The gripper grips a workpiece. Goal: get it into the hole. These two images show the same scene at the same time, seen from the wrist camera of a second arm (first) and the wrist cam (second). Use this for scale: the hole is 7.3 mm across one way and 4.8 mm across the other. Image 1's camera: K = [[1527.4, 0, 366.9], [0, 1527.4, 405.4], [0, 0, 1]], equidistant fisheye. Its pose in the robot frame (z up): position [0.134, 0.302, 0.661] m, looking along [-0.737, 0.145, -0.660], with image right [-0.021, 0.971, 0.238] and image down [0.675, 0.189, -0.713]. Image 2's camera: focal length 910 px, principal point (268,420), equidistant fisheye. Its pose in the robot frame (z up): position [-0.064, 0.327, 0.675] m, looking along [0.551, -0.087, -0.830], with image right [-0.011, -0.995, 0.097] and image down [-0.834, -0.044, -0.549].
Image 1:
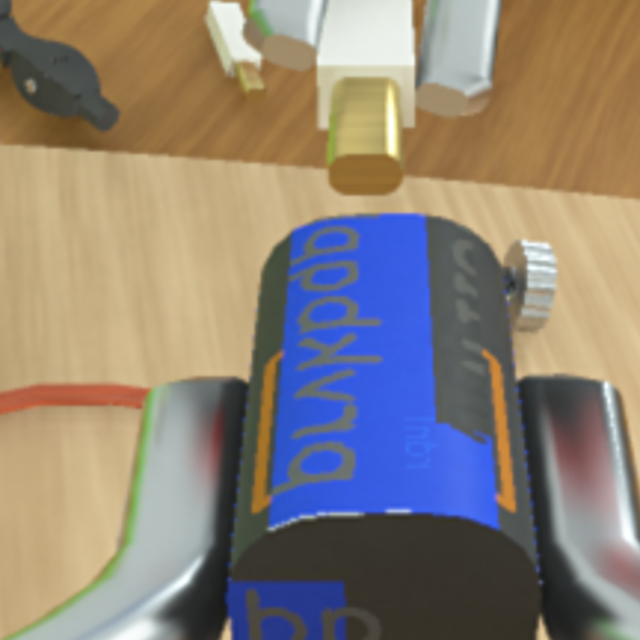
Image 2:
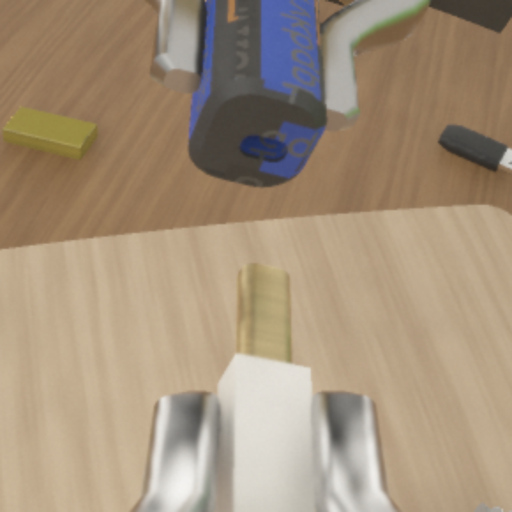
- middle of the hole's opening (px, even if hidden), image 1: (363,330)
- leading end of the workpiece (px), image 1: (365,175)
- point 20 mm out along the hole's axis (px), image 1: (365,199)
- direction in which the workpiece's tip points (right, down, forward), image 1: [0.00, 0.62, -0.78]
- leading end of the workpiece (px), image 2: (263,275)
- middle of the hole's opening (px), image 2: (263,148)
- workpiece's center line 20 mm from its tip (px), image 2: (264,405)
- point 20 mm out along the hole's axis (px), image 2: (263,249)
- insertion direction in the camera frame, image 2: [0.00, -0.87, 0.49]
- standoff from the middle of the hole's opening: 24.5 mm
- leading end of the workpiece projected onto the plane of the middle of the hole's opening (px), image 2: (263,149)
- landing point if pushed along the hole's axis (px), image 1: (363,331)
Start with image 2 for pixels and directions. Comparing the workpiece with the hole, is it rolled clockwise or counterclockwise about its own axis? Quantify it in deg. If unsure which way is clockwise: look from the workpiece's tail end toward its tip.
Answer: 0°
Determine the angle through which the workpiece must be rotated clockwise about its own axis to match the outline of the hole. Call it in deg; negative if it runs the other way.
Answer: 0
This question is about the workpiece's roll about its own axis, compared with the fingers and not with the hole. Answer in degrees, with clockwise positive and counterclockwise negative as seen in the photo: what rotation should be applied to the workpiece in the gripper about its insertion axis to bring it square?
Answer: -20°
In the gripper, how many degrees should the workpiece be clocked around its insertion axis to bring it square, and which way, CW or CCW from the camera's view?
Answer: 20° CCW
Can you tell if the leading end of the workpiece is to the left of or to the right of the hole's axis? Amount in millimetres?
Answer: 0.0 mm
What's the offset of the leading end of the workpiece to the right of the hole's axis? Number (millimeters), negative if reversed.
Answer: 0.0
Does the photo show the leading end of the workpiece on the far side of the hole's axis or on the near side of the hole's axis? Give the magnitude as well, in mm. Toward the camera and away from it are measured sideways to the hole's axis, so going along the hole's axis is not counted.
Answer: 0.1 mm to the far side
